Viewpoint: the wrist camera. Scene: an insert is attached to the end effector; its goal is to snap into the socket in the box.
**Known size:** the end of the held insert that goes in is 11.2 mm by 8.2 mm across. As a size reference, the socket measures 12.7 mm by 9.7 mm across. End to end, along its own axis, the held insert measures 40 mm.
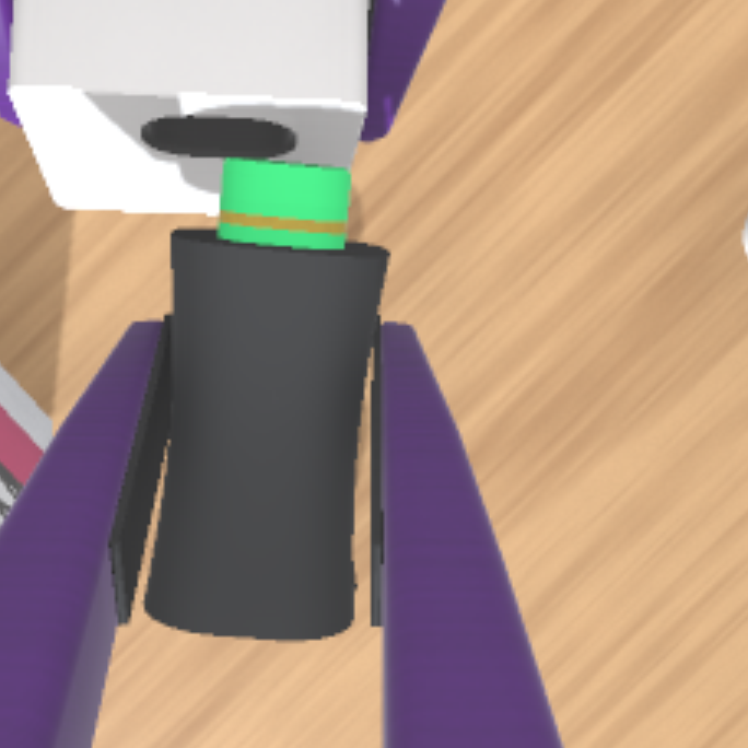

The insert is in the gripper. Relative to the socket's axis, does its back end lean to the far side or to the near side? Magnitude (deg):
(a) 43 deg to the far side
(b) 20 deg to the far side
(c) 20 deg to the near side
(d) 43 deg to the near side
b

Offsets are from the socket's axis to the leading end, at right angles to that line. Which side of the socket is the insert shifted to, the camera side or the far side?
The camera side, 2.8 mm.

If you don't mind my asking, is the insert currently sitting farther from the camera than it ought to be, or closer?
closer

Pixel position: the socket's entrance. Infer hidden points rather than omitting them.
(219, 138)

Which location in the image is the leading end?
(288, 163)

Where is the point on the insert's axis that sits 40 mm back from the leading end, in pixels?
(250, 599)

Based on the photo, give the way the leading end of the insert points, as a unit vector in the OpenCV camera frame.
[0.10, -0.98, -0.17]

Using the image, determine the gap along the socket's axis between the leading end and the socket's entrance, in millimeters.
3.0 mm

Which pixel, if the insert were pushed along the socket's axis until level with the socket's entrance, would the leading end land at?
(288, 130)

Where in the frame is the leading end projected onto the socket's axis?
(218, 170)

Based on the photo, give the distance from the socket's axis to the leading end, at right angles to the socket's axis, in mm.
6.7 mm
